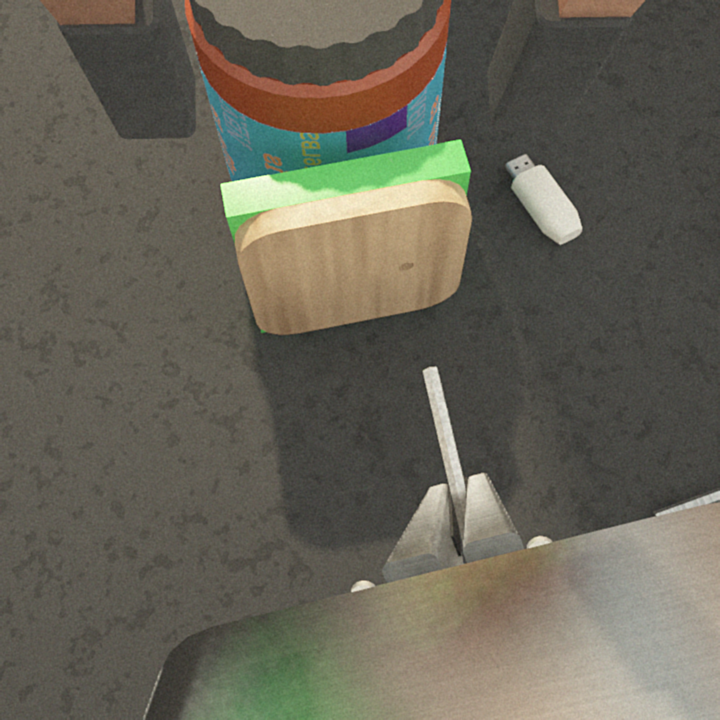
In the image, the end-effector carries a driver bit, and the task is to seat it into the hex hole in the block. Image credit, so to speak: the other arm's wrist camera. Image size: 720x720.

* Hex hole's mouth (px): (406, 266)
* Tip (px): (430, 369)
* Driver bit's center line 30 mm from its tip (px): (457, 484)
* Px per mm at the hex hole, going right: 3.8
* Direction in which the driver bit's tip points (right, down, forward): [-0.18, -0.91, 0.38]
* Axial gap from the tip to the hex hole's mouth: 28.6 mm
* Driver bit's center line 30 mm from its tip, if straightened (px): (460, 483)
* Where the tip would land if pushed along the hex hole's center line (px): (404, 271)
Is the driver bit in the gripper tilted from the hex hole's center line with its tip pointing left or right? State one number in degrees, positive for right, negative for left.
+1.3
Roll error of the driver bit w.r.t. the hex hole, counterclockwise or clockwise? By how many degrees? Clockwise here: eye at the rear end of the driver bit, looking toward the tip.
Hard to tell from this view: somewhere between 1.0° clockwise and 28.0° counterclockwise. I'd look again from closer, or from another side.
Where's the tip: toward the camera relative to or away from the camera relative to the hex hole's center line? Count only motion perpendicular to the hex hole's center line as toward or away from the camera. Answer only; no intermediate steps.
Away
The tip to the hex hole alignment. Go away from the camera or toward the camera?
Toward
